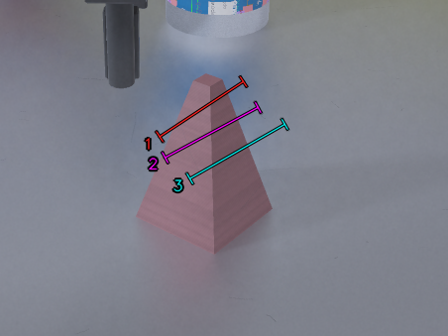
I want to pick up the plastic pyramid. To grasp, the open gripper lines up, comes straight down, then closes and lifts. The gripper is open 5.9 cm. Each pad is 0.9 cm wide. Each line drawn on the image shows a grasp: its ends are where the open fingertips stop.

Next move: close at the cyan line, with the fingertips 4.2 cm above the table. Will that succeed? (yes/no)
no
